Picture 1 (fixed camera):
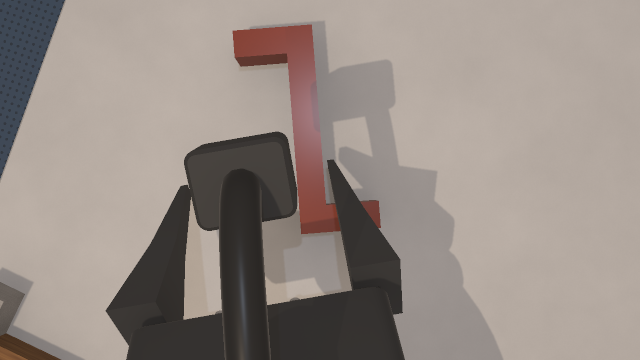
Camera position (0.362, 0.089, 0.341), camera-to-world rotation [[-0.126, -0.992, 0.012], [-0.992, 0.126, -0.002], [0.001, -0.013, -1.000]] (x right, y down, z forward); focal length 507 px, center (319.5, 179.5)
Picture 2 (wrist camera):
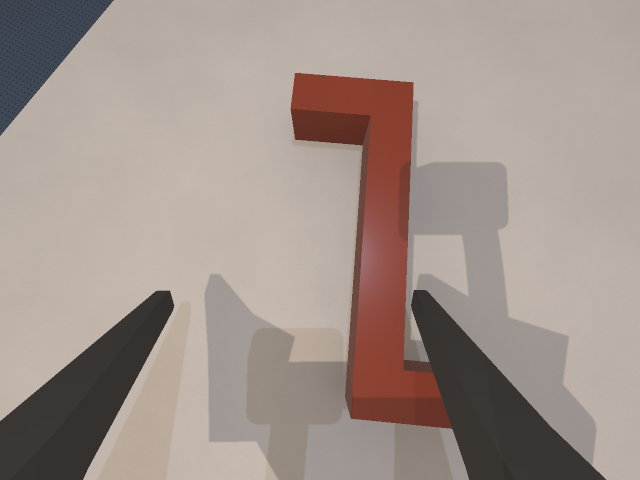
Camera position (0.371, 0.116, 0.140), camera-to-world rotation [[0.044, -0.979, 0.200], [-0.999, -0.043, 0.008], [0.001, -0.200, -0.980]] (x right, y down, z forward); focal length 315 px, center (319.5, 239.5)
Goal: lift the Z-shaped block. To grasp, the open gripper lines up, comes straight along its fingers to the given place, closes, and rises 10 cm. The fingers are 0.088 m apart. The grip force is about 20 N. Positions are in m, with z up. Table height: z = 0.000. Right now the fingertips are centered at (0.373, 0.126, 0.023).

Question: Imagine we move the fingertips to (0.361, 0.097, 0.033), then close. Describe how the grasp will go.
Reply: The fingers miss it, and close on air.

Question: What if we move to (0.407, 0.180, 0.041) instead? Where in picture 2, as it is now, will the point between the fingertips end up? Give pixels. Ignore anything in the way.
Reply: (133, 184)

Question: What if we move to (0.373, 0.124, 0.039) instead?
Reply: (296, 297)
